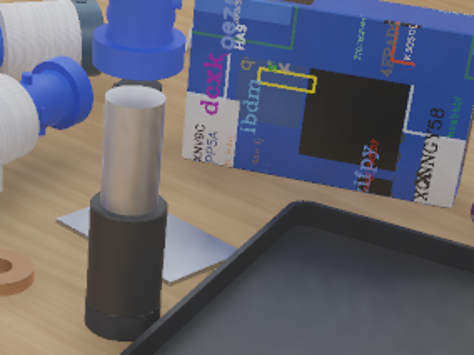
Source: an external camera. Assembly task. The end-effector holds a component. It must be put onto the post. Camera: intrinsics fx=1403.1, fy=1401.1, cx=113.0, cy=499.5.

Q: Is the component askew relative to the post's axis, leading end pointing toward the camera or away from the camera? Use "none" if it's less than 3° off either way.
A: none
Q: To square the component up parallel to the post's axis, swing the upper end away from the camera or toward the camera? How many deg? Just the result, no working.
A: 0°
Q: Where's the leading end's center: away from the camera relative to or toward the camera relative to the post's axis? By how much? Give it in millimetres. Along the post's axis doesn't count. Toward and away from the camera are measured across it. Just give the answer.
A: 0.3 mm away
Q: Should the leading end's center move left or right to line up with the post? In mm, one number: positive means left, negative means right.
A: 0.1
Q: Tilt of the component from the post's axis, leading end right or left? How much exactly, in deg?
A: 0°
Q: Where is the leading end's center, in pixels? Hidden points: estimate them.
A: [137, 63]
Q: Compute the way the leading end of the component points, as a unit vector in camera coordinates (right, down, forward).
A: [-0.05, 0.79, 0.61]
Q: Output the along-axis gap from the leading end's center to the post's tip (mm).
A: 10.8
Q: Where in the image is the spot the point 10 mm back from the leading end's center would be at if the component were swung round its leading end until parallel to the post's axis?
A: [139, 32]
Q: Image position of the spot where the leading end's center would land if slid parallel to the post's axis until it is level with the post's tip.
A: [135, 96]
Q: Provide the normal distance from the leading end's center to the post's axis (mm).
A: 0.3
